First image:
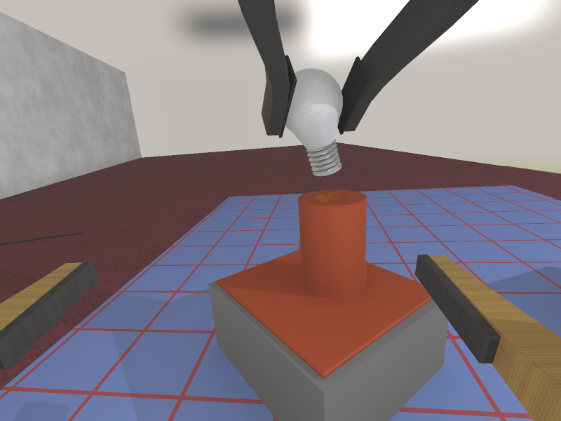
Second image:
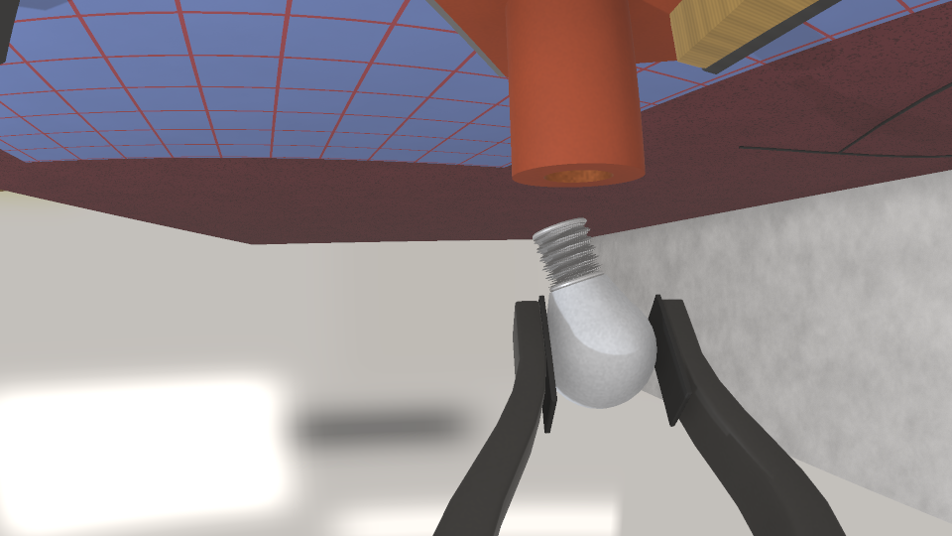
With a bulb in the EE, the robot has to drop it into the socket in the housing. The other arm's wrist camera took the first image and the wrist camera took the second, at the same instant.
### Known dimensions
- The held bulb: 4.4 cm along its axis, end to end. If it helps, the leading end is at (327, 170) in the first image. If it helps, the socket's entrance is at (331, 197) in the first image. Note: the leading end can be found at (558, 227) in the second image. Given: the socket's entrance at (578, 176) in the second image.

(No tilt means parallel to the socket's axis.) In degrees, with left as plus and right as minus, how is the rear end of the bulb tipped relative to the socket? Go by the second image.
-17°
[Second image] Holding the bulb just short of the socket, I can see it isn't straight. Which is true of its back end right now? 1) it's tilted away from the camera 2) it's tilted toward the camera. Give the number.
2
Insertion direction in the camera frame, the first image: [0.07, 0.96, 0.27]
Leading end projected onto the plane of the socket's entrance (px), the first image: (327, 191)
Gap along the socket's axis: 10.1 mm
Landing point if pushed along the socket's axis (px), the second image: (557, 184)
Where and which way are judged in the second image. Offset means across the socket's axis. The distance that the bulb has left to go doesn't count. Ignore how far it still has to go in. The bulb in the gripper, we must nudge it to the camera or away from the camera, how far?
To the camera, 10.0 mm.
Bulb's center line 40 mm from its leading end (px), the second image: (610, 389)
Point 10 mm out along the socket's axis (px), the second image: (580, 222)
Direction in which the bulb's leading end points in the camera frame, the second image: [-0.30, -0.95, 0.12]
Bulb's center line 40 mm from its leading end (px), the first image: (303, 80)
